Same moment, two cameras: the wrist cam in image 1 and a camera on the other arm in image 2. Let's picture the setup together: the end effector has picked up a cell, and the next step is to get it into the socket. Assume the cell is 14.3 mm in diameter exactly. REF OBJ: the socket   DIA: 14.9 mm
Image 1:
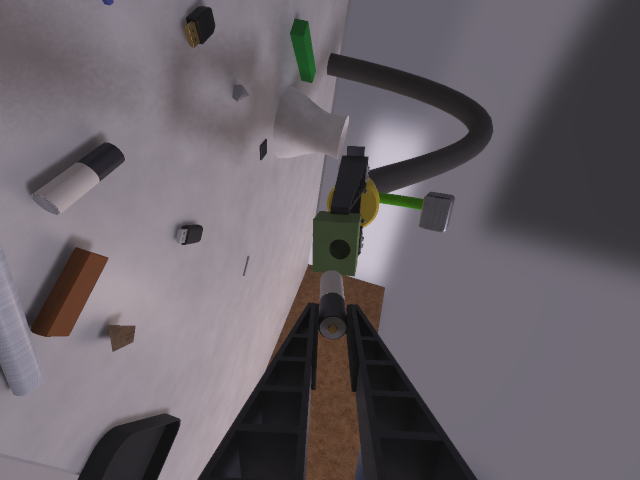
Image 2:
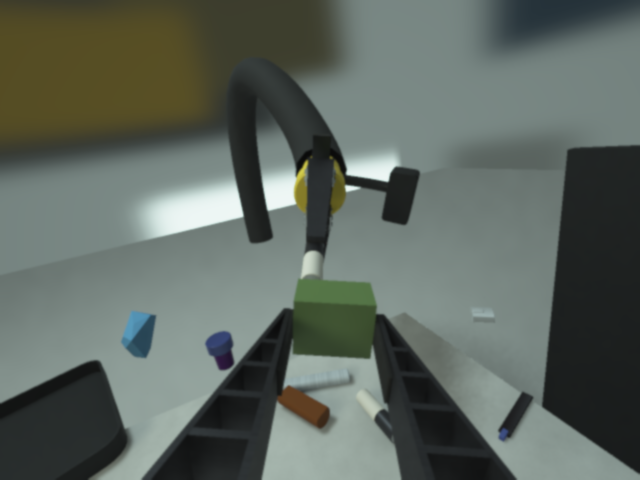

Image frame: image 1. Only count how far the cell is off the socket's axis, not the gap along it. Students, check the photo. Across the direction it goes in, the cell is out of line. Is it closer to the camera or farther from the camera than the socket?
Farther

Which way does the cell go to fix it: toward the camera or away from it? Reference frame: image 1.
Toward the camera, 13.0 mm.

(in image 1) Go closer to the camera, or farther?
Closer.

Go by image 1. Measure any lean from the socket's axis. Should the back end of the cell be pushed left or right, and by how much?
Left, 9°

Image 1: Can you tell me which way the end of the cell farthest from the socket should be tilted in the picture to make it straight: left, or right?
Left
